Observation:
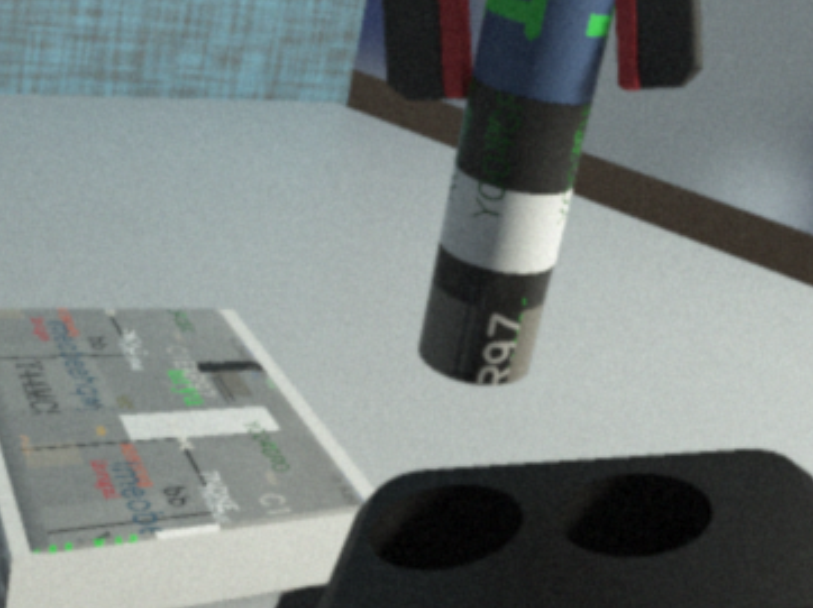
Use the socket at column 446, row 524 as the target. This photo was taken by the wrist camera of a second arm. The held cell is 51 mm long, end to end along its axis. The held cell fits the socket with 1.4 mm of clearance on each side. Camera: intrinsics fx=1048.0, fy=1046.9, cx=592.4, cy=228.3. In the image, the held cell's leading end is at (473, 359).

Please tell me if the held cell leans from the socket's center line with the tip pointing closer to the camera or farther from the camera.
farther
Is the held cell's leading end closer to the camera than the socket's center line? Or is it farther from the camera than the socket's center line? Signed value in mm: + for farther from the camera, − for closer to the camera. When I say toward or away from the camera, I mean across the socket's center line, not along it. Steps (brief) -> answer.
Tip at (473, 359), socket at (446, 524)
Gap along the axis ≈ 10.4 mm
Pushed straight in, it lands at (482, 433)
Its miss has a component of 84.0 px farther from the camera
Scale that way ≈ 4.11 px/mm
Offset = 84.0 / 4.11 = 20.4 mm
Answer: 20.4
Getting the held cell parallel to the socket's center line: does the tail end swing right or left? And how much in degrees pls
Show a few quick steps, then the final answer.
Tip at (473, 359)
30 mm back along its center line: (522, 135)
If it were straight, that would be at (446, 126)
The difference has a component of 72.7 px right
At about 8.51 px/mm, that's 72.7 / 8.51 = 8.5 mm
Its tail end leans asin(8.5 / 30) = 16° that way, so its tip points left
Answer: left, 16°
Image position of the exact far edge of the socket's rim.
(443, 485)
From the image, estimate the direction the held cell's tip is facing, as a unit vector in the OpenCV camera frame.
[-0.23, 0.92, 0.33]
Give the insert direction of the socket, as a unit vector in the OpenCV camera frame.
[0.07, 0.96, 0.28]
